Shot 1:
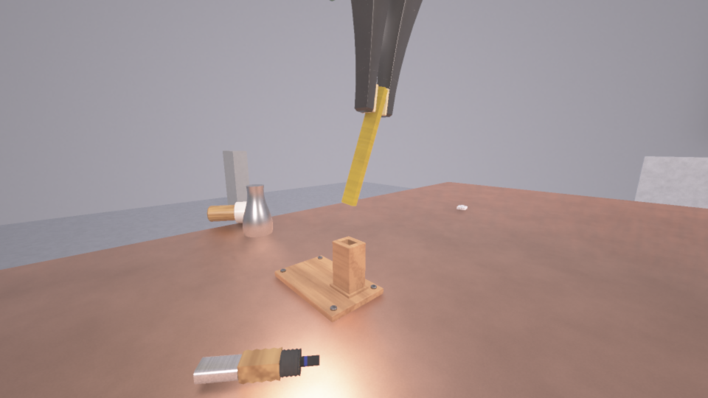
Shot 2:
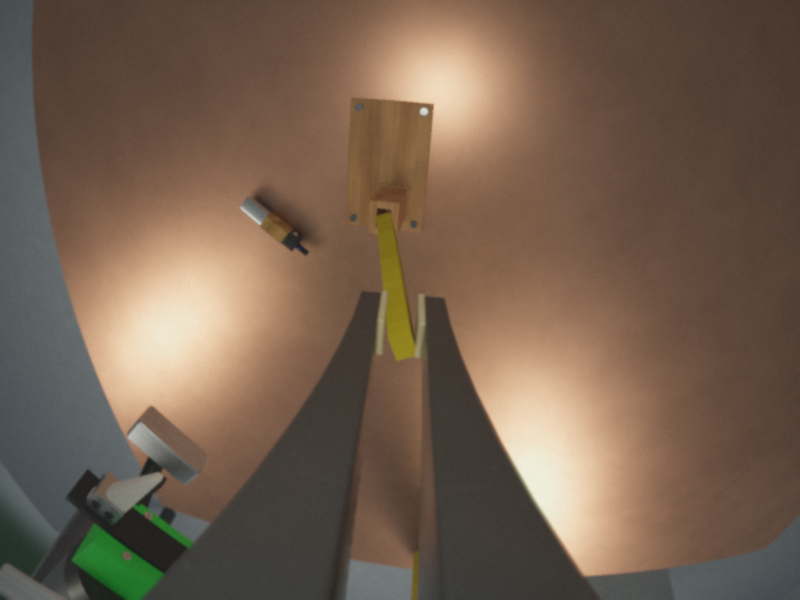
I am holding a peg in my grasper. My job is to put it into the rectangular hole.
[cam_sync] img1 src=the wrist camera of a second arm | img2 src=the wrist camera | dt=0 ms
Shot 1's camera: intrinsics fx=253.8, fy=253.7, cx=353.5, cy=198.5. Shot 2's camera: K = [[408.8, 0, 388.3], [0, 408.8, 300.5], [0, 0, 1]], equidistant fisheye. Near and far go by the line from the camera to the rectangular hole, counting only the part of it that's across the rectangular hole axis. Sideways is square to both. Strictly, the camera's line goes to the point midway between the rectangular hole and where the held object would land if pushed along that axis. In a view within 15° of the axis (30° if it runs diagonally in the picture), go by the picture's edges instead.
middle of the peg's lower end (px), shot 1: (348, 203)
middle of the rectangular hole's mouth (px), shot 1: (348, 241)
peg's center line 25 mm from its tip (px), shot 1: (357, 172)
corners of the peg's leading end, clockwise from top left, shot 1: (341, 202), (345, 201), (356, 205), (352, 206)
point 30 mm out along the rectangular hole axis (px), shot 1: (348, 203)
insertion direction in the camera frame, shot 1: [0.00, 0.98, 0.20]
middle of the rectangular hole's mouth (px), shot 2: (383, 218)
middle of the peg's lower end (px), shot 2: (385, 222)
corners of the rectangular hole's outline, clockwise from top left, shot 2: (376, 208), (391, 209), (390, 228), (375, 226)
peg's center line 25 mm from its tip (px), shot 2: (389, 247)
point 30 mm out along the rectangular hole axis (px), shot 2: (373, 235)
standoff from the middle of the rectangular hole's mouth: 0.0278 m
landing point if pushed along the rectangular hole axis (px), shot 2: (394, 208)
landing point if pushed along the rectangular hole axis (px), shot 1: (348, 237)
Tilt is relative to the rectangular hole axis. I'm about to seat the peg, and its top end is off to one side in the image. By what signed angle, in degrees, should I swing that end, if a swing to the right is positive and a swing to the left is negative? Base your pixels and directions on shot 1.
-15°
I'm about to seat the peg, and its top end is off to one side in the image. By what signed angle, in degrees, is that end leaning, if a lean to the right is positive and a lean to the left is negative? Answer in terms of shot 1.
15°
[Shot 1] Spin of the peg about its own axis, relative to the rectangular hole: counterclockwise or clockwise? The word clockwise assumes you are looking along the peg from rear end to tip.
counterclockwise
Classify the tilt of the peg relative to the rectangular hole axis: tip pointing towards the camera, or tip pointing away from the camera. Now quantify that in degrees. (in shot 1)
3° towards
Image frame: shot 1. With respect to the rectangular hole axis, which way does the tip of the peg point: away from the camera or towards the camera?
towards
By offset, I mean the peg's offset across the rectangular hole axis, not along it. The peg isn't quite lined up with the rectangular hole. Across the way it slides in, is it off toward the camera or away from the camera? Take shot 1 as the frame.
away
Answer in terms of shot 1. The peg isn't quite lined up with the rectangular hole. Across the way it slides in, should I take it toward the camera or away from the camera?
toward
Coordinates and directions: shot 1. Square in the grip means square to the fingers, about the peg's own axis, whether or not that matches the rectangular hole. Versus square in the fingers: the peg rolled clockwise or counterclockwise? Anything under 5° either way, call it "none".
counterclockwise
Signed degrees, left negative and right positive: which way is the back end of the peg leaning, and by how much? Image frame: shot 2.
+15°
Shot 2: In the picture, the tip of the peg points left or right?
left
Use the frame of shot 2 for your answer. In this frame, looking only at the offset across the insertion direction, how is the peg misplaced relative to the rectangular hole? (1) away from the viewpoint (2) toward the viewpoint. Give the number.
2
